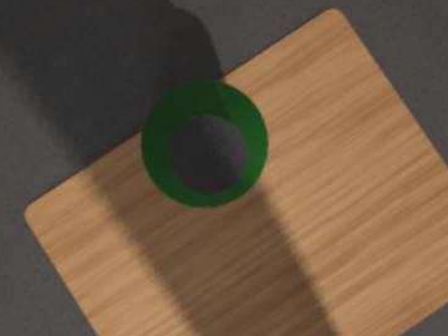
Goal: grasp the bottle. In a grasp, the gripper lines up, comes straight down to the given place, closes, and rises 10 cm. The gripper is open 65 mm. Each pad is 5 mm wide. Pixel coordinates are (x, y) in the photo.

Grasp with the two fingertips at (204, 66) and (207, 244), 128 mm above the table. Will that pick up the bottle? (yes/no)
yes
